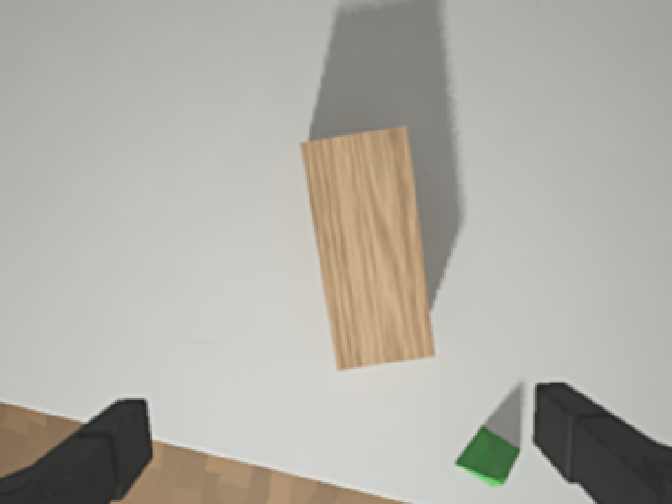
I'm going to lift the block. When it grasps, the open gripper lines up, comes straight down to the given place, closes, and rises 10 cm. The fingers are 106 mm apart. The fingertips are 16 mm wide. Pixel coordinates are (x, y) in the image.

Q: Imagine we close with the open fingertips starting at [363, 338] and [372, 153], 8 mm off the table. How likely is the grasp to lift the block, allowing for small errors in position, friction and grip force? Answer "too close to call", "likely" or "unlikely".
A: unlikely
